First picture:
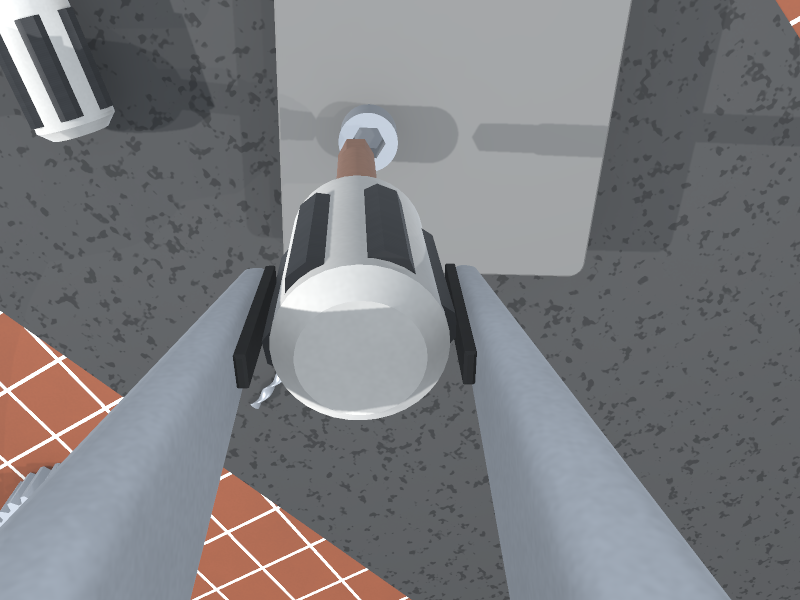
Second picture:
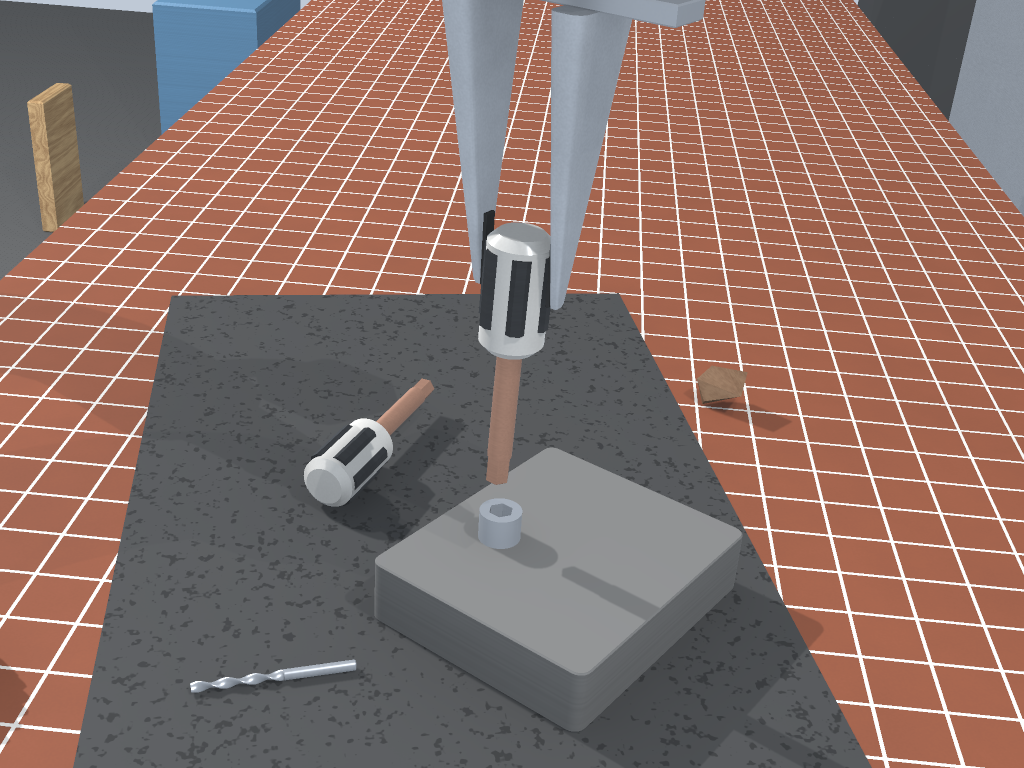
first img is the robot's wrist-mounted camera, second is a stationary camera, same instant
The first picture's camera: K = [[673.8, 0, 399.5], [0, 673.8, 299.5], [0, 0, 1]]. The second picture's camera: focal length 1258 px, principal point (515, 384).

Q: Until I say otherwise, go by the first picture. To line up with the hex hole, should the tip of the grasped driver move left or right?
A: right
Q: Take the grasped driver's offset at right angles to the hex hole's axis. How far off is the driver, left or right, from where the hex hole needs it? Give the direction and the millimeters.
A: 2.7 mm left
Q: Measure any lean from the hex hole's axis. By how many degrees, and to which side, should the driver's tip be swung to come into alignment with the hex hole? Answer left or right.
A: 2 degrees, right
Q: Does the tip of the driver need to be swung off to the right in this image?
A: Yes.
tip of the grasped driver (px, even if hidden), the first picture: (356, 153)
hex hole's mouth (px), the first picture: (368, 143)
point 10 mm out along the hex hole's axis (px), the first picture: (367, 153)
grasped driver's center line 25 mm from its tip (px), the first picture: (356, 185)
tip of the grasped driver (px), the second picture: (497, 479)
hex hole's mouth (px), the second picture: (501, 510)
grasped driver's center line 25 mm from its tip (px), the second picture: (503, 416)
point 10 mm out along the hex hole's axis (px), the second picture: (502, 485)
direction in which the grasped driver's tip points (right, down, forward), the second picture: [-0.09, 0.87, 0.49]
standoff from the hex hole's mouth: 11.5 mm
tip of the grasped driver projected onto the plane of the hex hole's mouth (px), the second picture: (495, 507)
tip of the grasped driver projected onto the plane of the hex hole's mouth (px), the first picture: (357, 142)
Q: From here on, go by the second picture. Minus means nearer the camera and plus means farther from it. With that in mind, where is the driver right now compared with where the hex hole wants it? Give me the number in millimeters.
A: +1.7 mm
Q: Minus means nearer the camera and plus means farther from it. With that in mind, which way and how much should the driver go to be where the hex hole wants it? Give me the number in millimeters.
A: -1.7 mm
